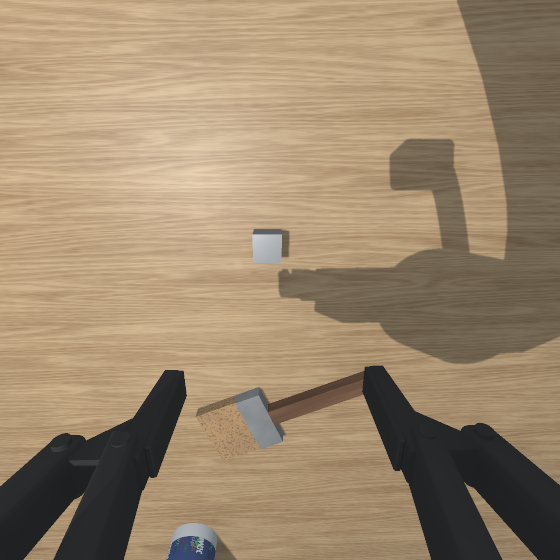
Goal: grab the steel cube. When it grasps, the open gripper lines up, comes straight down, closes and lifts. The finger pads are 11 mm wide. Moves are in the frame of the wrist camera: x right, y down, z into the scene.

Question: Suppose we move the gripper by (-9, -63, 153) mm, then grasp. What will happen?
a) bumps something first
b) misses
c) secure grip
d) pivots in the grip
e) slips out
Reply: c
